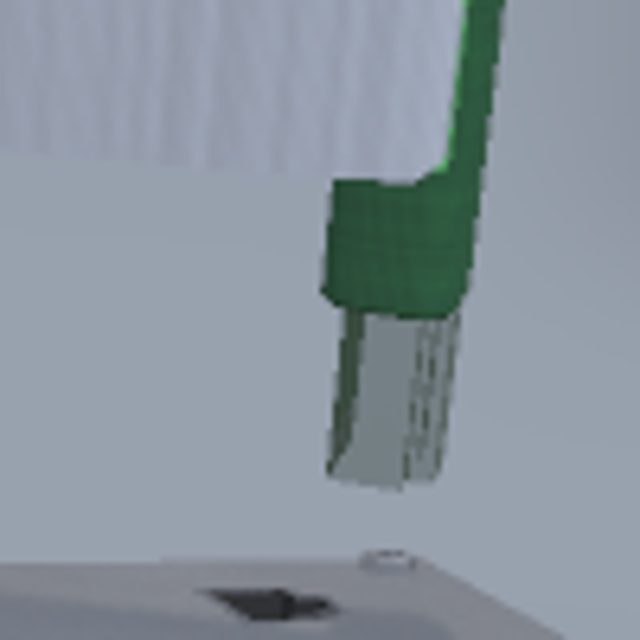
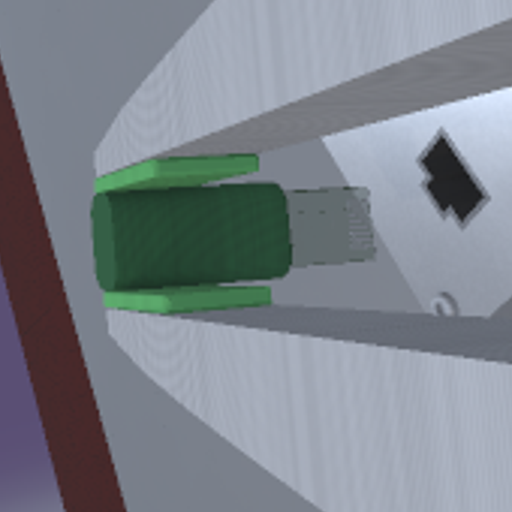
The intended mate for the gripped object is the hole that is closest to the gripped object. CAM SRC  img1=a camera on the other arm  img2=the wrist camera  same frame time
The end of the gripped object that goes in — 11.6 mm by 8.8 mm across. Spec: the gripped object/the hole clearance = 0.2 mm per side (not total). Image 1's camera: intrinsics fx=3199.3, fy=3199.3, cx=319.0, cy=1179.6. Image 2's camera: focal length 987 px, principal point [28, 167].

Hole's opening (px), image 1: [267, 605]
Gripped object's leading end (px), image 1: [375, 467]
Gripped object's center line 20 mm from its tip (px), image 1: [401, 237]
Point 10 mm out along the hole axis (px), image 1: [272, 490]
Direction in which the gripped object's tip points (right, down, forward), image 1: [-0.10, 0.86, 0.49]
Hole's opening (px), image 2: [451, 178]
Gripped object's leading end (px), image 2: [361, 224]
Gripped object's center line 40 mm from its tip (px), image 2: [120, 240]
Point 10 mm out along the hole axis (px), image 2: [398, 189]
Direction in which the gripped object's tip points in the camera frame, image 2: [0.98, -0.05, 0.21]
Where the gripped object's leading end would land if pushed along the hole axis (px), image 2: [423, 210]
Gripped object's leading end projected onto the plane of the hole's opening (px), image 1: [367, 603]

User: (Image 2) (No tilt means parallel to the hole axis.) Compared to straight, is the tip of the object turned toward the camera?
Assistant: Yes

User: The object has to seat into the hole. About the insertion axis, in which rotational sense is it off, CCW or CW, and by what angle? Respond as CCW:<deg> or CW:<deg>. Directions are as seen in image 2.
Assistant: CW:30

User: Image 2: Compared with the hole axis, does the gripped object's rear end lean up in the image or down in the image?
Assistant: Up

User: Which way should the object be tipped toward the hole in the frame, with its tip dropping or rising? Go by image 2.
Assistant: rising

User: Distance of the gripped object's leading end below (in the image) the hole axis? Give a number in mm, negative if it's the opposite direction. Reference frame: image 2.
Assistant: 4.0

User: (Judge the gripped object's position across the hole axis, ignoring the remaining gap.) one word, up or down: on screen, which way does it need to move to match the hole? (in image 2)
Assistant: up

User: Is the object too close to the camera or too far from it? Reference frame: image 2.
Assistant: Too far

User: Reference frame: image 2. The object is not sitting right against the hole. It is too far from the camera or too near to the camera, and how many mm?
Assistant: Too far from the camera, by 8.4 mm.

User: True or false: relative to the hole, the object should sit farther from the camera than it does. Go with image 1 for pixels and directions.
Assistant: False

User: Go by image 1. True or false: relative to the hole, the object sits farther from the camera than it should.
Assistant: True
